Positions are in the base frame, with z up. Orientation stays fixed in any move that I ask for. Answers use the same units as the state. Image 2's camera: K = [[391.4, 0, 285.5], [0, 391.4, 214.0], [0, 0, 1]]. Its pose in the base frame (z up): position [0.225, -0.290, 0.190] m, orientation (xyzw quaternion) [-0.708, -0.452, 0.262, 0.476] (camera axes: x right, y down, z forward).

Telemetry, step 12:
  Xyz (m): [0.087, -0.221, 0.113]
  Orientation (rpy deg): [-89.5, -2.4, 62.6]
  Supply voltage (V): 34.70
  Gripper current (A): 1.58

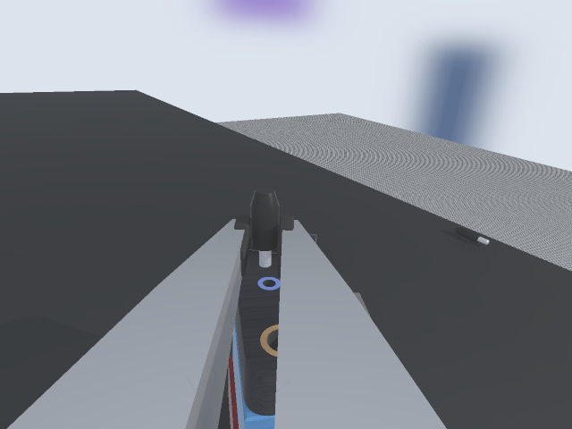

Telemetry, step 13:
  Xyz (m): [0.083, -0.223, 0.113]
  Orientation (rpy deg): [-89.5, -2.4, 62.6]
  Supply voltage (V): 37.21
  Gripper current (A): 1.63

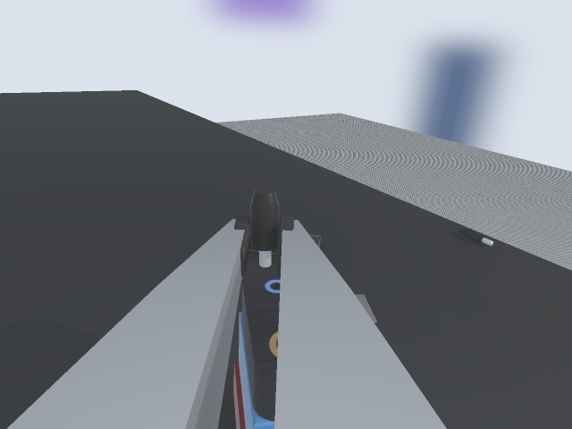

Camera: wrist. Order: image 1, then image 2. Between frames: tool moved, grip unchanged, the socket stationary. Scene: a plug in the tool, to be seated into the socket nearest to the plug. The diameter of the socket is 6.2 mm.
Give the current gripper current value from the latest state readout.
1.63 A
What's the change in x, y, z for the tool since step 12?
[-0.004, -0.002, 0.000]
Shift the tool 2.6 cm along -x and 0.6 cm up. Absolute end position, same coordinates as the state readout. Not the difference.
[0.057, -0.223, 0.119]
